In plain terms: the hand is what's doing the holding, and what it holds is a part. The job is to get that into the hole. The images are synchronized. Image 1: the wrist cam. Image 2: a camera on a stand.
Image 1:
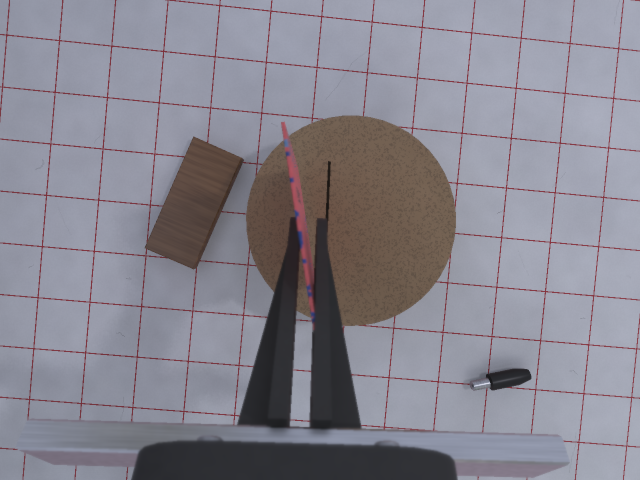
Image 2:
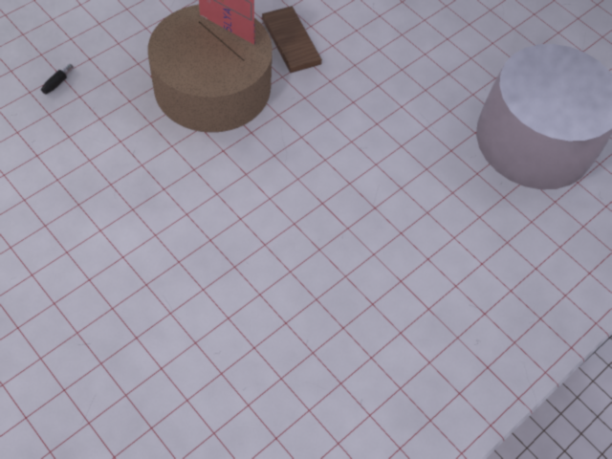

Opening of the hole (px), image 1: (326, 220)
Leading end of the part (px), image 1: (306, 227)
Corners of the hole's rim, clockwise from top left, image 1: (328, 163), (330, 163), (325, 277), (322, 277)
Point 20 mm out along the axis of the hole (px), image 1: (329, 218)
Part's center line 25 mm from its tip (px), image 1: (305, 228)
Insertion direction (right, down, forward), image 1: [-0.03, -0.02, 1.00]
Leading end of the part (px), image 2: (227, 29)
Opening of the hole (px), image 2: (221, 41)
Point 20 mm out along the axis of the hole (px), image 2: (220, 22)
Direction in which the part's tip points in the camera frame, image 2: [-0.05, 0.52, 0.85]
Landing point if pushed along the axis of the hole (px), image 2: (227, 32)
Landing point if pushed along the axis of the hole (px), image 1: (306, 227)
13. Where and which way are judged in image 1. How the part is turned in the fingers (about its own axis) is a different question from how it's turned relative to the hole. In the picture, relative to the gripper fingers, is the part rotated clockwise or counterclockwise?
It's rotated counterclockwise.
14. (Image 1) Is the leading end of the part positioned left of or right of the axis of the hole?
Left
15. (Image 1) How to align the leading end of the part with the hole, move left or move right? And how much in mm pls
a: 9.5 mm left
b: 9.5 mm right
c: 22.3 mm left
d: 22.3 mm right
b
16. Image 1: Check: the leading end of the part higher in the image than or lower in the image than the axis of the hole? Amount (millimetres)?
3.2 mm lower
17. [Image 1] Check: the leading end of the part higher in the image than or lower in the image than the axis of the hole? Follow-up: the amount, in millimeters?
3.2 mm lower
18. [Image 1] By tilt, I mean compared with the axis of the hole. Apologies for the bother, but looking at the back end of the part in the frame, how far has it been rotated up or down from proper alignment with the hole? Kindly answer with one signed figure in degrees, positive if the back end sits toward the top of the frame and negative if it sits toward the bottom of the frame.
-2°
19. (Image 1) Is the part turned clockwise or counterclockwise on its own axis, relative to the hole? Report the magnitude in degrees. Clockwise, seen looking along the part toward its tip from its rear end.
11 deg counterclockwise
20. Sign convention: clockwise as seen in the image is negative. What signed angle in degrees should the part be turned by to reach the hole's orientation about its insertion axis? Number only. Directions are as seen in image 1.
-11
